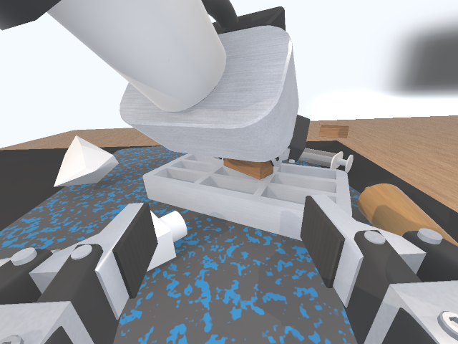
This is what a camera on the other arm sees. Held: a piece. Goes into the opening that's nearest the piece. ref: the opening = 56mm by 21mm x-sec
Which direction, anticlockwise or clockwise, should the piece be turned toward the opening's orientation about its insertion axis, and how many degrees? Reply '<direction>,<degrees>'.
anticlockwise,23
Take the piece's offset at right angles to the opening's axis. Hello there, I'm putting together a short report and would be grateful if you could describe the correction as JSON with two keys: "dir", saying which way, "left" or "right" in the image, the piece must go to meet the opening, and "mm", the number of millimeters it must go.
{"dir": "left", "mm": 7}
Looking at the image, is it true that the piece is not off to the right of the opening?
No
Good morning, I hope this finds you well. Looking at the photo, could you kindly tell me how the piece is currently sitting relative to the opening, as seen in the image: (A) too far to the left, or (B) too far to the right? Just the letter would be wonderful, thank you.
B
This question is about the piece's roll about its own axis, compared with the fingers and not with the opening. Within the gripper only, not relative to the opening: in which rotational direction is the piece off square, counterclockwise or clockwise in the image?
Clockwise
